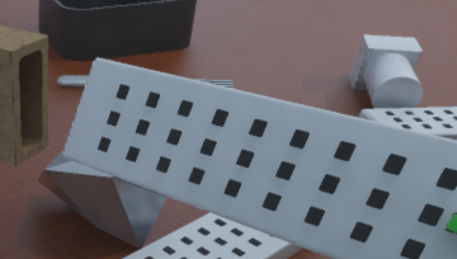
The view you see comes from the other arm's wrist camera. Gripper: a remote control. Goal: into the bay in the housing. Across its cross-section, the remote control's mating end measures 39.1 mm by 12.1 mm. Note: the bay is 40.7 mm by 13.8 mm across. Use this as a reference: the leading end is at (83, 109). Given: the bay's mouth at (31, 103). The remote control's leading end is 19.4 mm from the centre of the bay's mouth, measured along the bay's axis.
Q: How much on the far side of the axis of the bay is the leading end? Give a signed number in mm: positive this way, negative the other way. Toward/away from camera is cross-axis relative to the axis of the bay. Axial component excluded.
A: +7.7

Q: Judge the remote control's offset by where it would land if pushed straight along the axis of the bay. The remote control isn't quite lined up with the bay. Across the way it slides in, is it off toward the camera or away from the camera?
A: away

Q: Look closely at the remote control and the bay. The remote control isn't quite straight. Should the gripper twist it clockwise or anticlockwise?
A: anticlockwise

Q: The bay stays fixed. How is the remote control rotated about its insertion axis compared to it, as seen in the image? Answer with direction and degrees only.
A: clockwise 30 degrees

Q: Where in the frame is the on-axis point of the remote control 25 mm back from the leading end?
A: (139, 127)

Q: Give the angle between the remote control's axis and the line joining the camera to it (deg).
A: 59

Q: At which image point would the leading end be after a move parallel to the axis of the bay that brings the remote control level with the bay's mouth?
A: (45, 98)

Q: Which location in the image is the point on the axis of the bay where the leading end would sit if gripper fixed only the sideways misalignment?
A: (70, 116)
